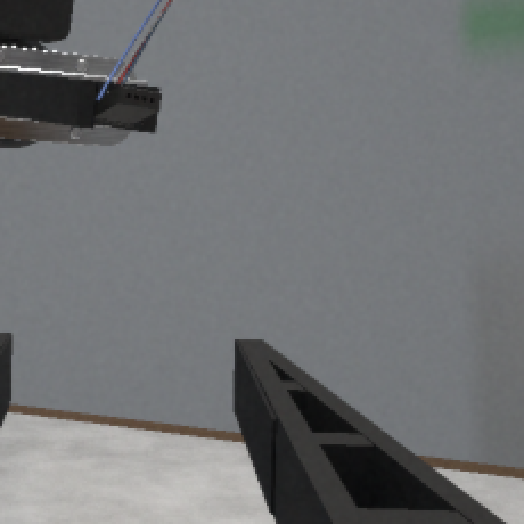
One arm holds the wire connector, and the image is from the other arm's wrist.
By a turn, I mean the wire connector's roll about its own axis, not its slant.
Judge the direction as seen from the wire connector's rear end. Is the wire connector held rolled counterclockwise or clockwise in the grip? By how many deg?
Counterclockwise, 5 degrees
